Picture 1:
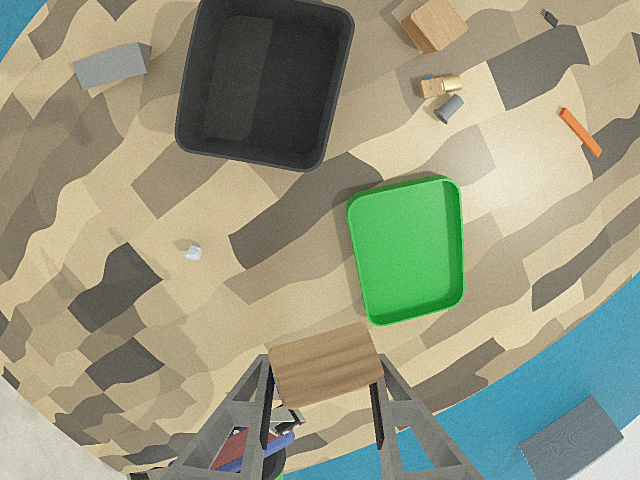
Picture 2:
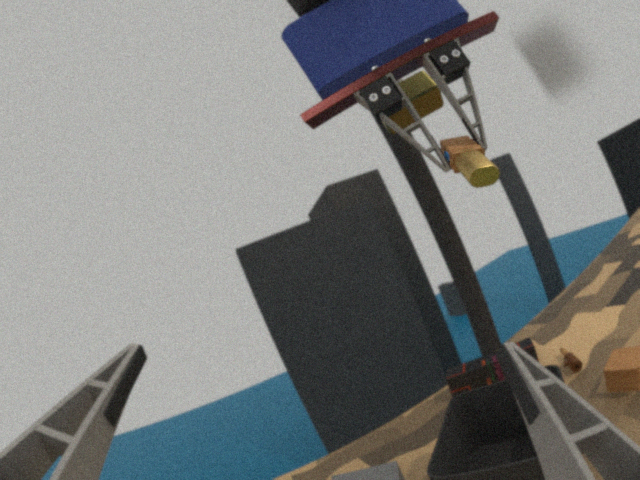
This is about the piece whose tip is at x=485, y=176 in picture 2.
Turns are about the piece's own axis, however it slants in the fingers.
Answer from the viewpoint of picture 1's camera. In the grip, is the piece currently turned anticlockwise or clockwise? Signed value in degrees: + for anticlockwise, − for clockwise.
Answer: 18

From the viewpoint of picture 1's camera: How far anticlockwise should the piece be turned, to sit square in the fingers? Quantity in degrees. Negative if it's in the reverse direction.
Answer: -18

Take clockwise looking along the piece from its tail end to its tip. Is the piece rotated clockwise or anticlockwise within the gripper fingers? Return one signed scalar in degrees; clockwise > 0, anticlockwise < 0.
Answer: -18

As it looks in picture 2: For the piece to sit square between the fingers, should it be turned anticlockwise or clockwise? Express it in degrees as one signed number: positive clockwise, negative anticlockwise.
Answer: -18
